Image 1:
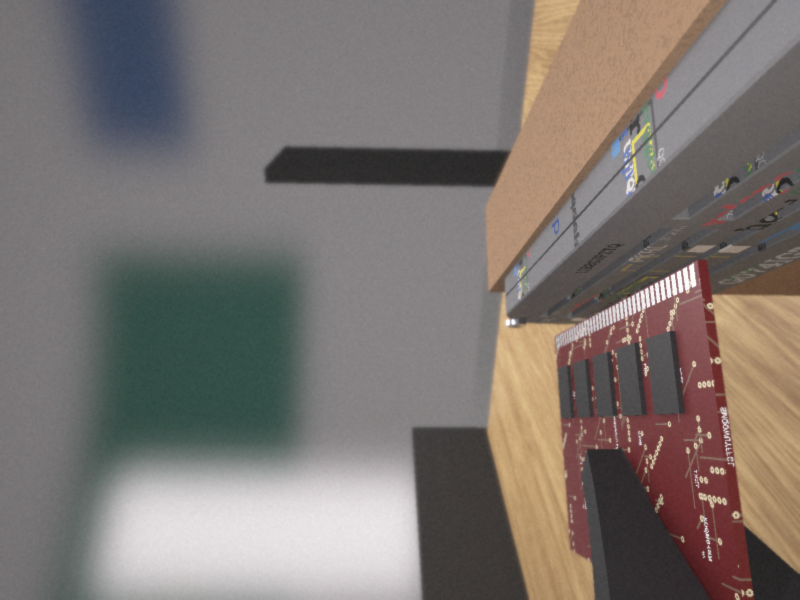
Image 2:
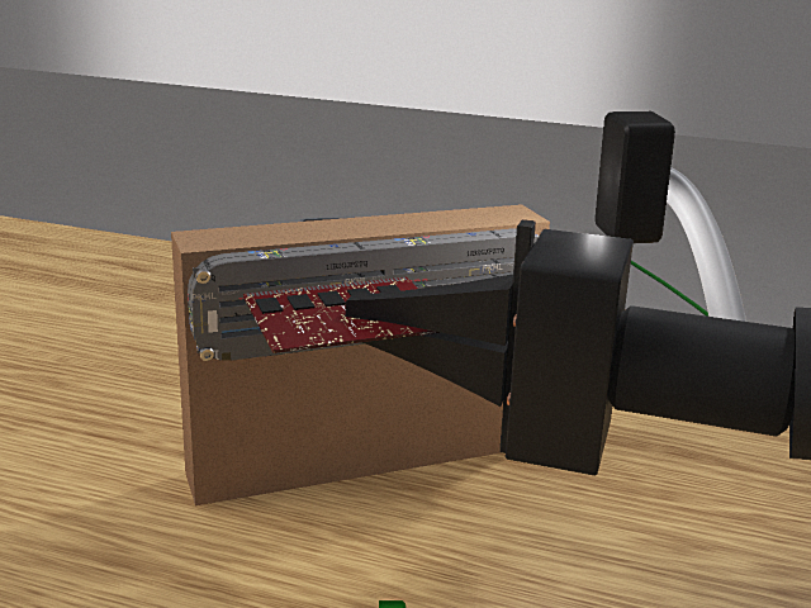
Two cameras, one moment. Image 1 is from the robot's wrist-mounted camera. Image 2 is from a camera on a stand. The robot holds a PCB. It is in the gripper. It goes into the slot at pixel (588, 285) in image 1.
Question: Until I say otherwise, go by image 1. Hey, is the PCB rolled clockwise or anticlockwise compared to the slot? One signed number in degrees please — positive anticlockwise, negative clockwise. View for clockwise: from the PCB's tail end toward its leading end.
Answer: 0
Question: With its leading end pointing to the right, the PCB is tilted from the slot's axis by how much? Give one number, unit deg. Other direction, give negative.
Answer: -1
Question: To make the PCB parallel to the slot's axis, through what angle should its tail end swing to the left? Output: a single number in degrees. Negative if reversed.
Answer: 1
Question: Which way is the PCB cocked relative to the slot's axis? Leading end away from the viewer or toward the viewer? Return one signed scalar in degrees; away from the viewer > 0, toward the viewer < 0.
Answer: -1
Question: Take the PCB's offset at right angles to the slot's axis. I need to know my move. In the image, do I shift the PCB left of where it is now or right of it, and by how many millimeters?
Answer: Left of it, 4.0 mm
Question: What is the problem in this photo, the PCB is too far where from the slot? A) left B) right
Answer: B
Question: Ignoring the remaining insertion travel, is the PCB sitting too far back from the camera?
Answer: No.
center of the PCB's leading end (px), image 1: (607, 309)
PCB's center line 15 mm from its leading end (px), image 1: (614, 375)
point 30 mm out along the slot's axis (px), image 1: (597, 409)
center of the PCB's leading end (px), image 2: (327, 286)
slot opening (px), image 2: (304, 280)
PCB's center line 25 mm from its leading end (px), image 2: (343, 307)
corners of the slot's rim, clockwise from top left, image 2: (220, 286), (382, 270), (382, 275), (220, 291)
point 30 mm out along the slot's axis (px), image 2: (322, 304)
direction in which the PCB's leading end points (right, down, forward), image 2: [-0.35, -0.39, 0.85]
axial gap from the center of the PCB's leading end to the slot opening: 7.9 mm
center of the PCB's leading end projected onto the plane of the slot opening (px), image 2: (322, 280)
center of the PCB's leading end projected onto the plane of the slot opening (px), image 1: (605, 275)
